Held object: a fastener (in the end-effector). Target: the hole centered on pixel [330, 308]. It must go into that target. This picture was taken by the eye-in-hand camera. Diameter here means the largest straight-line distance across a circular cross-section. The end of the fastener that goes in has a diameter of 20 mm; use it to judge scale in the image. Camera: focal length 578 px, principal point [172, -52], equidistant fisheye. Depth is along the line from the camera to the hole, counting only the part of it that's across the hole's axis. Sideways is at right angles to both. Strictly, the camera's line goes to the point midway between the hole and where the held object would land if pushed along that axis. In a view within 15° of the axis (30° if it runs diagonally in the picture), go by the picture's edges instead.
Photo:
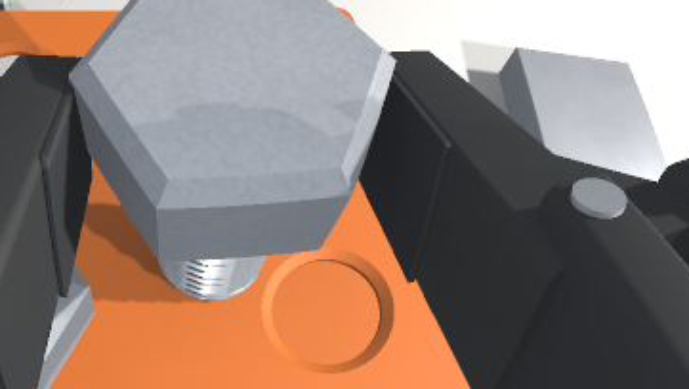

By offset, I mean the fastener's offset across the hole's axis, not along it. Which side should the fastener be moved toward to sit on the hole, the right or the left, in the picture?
right

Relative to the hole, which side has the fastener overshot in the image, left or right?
Left

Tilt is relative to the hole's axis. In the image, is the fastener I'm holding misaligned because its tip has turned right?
Yes

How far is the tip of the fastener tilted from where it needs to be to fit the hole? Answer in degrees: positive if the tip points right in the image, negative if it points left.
+3°

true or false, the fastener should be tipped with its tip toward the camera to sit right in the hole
true
